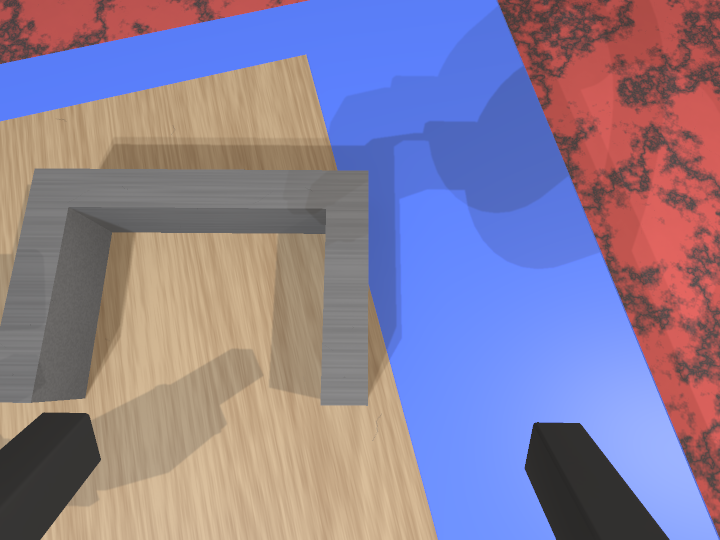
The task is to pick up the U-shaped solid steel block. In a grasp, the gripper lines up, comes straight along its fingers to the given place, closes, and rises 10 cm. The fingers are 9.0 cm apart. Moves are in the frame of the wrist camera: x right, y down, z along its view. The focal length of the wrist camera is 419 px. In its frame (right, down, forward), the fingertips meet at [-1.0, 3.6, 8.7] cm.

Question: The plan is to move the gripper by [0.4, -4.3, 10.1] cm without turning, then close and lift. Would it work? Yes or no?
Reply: No

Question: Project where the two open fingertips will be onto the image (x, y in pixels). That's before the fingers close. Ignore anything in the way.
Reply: [246, 252] and [446, 256]
